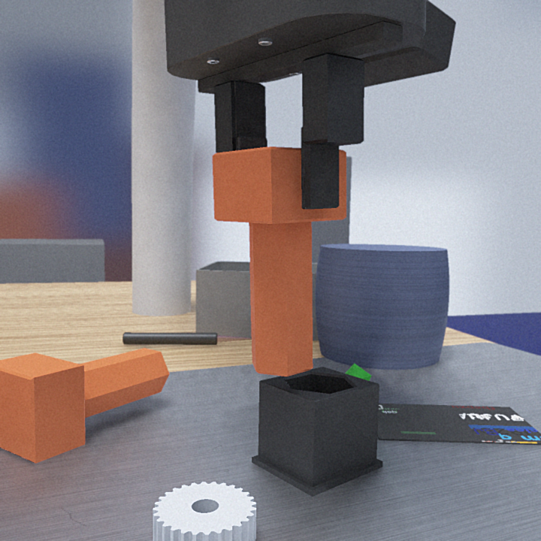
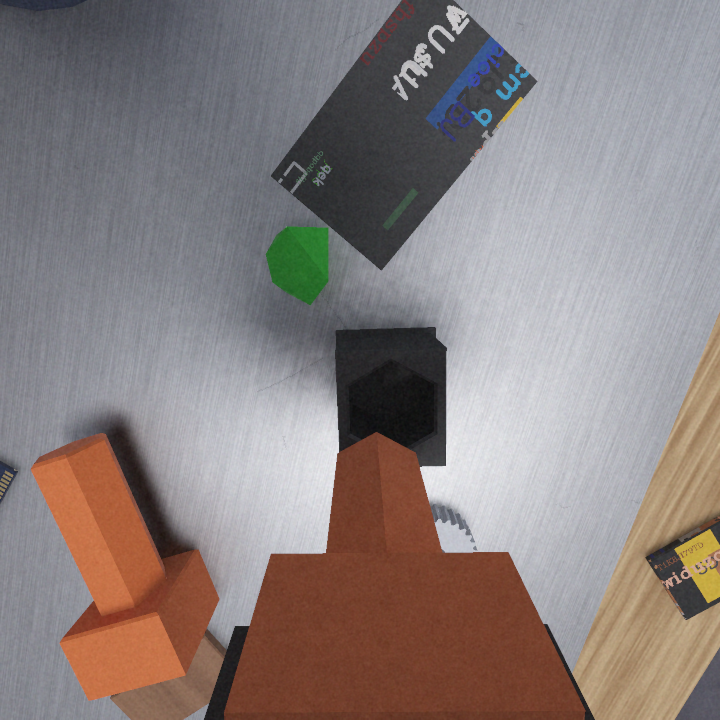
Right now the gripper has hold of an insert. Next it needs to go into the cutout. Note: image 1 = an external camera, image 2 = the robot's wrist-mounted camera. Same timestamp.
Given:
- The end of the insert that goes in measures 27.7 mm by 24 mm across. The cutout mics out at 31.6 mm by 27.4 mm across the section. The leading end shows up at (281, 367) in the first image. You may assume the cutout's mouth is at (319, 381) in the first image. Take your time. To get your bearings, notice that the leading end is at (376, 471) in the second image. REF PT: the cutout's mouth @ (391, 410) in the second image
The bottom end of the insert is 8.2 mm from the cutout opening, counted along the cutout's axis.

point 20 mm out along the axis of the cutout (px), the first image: (320, 337)
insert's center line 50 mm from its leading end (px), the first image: (279, 251)
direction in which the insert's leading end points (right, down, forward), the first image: [0.02, 0.99, 0.14]
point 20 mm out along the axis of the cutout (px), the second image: (396, 431)
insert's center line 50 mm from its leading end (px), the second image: (384, 590)
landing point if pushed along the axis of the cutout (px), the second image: (375, 461)
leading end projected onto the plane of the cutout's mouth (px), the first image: (281, 385)

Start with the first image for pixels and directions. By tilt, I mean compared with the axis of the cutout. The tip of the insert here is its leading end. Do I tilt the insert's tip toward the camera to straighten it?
Yes.

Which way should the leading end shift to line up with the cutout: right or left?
right

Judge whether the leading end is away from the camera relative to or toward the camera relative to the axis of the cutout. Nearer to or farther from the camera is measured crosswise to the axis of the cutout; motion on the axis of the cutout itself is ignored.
toward

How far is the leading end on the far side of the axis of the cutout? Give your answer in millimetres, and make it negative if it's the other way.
-7.8
